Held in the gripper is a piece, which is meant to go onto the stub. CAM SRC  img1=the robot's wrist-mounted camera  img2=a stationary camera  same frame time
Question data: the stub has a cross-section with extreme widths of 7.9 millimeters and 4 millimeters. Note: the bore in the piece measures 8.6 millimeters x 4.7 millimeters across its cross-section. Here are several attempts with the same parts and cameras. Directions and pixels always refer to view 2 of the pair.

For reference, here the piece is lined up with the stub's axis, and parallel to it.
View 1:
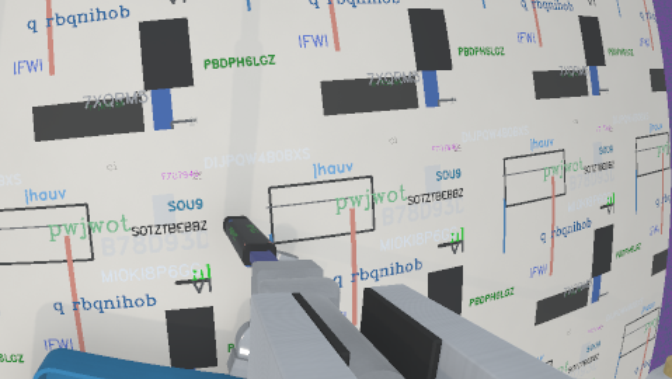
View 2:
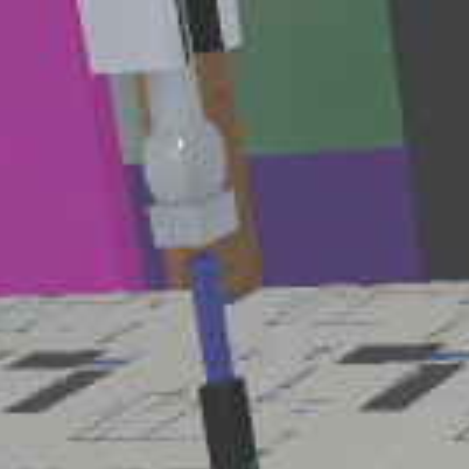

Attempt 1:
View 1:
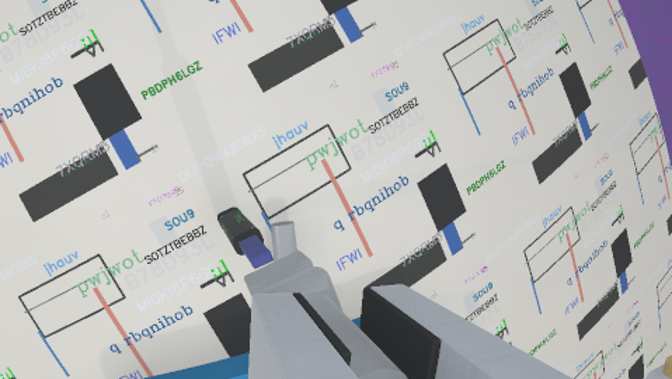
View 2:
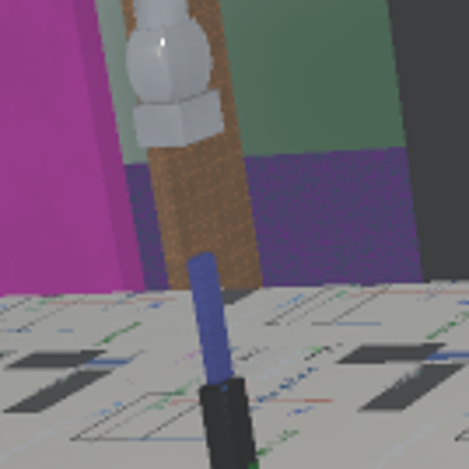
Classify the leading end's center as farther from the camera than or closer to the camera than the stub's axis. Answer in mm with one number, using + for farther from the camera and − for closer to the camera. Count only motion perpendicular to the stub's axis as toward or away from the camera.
0
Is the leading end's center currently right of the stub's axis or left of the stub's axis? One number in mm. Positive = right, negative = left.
0
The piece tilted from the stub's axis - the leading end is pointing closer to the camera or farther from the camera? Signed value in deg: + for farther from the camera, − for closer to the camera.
0

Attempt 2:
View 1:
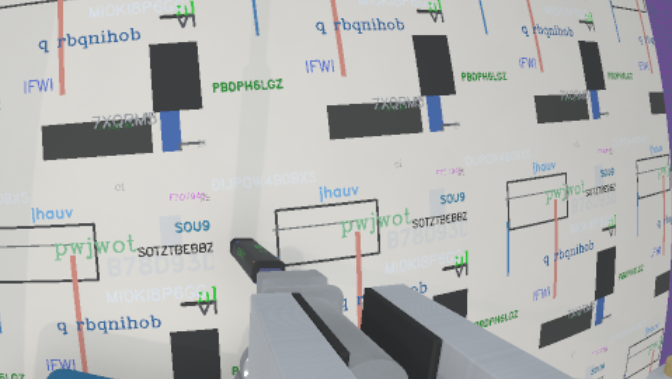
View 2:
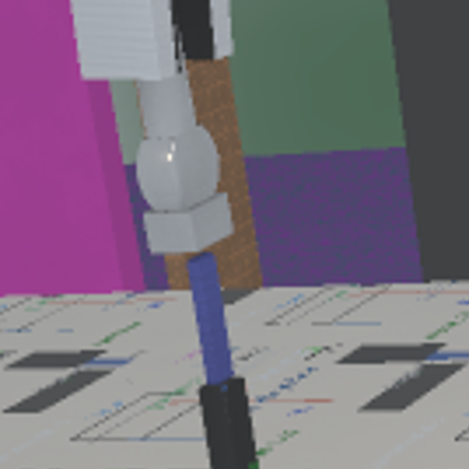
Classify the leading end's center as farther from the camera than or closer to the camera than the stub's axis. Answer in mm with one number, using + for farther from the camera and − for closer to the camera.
-1
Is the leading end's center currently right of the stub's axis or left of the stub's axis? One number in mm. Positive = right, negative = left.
-2
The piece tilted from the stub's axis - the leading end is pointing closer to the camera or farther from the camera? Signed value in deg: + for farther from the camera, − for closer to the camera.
1

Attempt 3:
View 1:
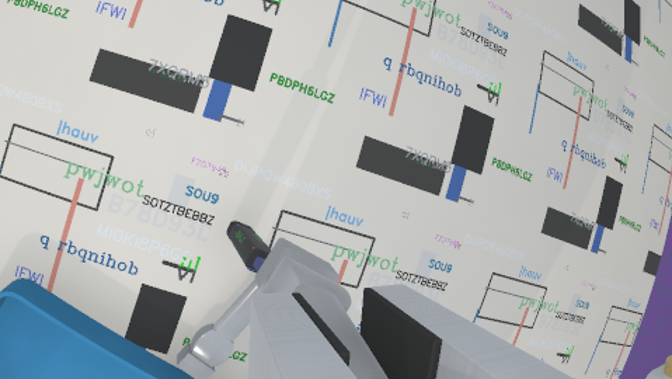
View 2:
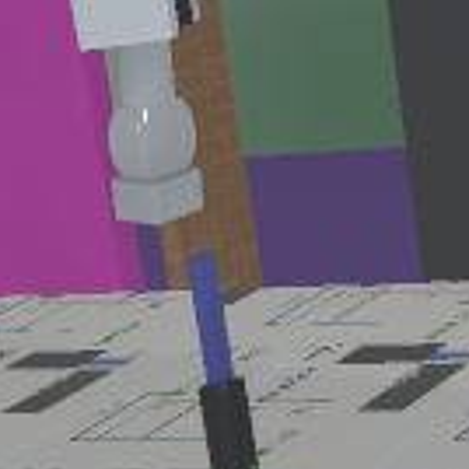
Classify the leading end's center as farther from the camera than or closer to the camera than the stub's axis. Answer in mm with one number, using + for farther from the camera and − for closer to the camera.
3
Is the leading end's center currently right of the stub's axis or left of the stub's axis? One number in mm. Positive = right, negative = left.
-9
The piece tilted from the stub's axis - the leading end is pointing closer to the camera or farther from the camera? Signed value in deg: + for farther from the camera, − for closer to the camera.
4

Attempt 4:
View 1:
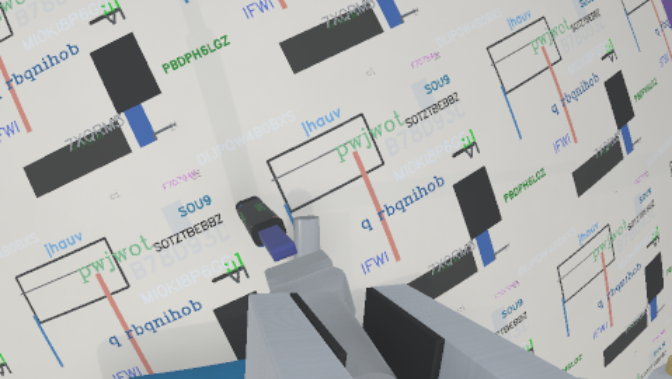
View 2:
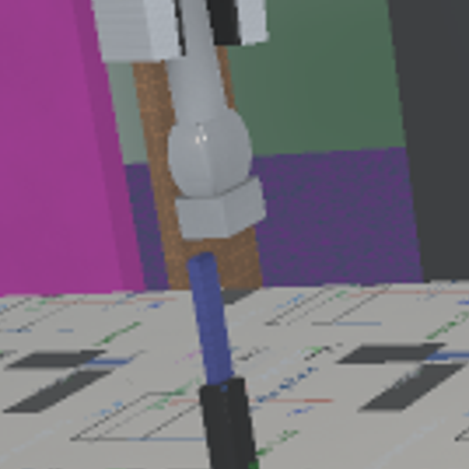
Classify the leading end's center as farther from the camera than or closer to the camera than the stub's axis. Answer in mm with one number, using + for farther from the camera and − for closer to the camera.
-4
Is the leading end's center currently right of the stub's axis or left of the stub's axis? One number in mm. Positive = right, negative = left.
7
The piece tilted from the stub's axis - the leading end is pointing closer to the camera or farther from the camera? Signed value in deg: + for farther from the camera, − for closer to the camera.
2

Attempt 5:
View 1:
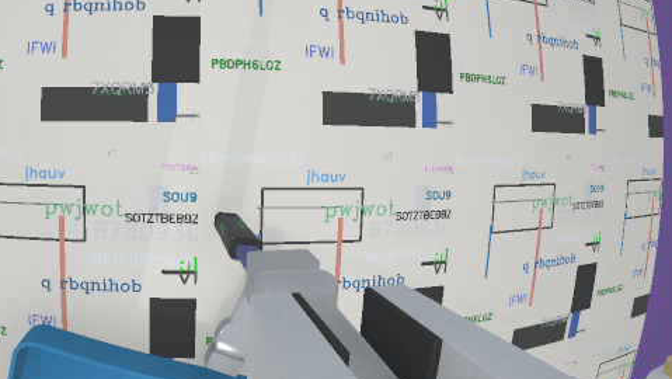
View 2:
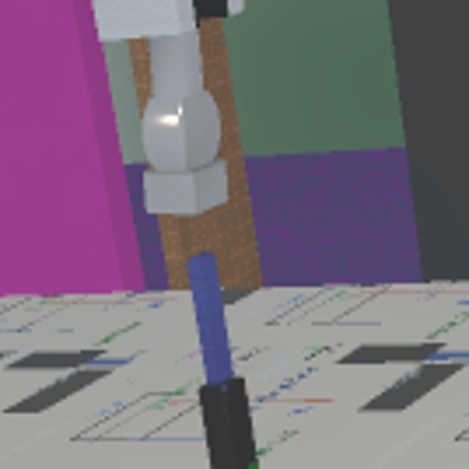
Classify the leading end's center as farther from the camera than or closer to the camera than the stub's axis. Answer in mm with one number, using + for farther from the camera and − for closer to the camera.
4
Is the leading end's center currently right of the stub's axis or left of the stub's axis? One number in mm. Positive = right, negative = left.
-1
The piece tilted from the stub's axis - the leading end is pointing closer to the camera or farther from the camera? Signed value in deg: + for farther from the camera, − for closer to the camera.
1
